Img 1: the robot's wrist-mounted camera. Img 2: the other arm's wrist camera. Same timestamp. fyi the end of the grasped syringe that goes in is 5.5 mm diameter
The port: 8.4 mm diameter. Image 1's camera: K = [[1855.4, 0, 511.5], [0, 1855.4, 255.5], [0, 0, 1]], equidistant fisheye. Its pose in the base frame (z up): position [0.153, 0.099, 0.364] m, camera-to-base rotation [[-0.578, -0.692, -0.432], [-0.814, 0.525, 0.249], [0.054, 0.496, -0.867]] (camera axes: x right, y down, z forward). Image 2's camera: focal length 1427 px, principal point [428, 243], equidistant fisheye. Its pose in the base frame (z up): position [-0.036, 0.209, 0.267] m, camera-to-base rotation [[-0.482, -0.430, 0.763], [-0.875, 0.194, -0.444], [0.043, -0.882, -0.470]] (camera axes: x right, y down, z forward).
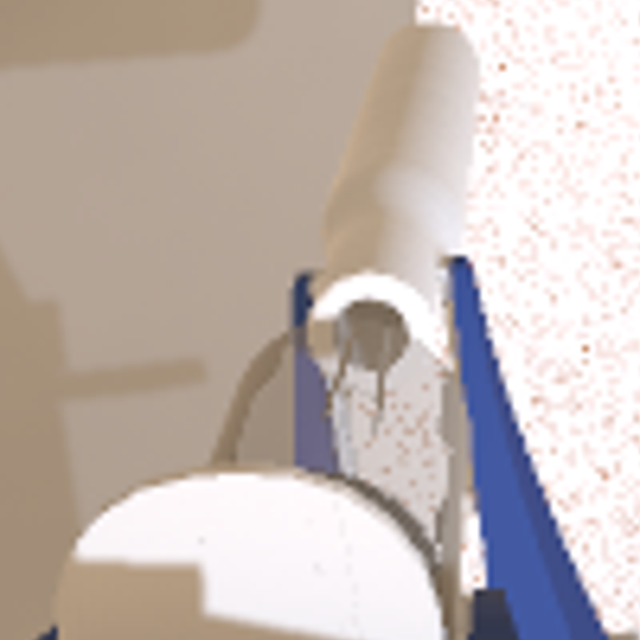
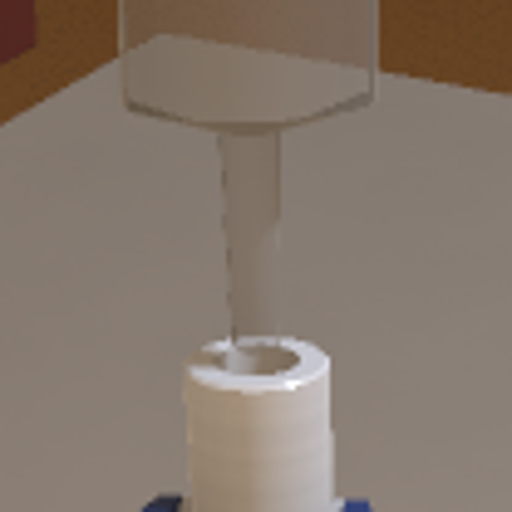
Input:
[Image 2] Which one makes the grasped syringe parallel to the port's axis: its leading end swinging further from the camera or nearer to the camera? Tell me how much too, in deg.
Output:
0 deg
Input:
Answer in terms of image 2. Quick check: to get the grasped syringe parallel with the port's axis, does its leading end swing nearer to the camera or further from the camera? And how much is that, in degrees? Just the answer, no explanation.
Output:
0 deg
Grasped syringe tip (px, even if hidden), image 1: [369, 339]
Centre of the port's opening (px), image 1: [370, 335]
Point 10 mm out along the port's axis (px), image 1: [362, 369]
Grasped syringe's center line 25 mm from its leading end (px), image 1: [348, 434]
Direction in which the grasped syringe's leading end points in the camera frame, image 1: [0.01, -0.32, 0.95]
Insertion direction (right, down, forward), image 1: [0.01, -0.32, 0.95]
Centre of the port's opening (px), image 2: [256, 360]
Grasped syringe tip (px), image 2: [256, 346]
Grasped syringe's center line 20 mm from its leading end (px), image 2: [249, 141]
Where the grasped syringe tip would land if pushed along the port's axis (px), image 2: [256, 360]
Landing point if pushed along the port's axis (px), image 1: [370, 335]
